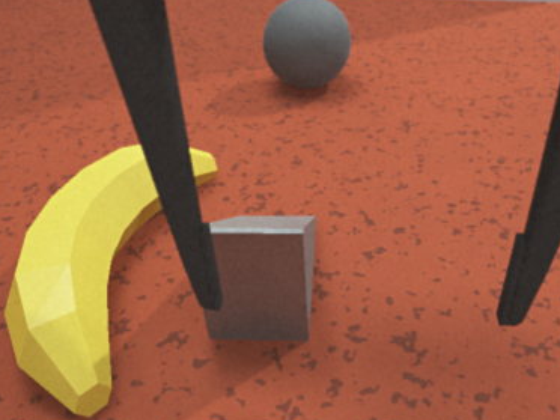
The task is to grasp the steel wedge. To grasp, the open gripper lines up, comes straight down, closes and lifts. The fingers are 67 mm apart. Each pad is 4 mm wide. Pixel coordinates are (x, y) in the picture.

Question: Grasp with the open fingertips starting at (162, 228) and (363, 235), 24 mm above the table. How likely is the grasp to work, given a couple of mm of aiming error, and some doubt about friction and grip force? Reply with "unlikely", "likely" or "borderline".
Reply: likely
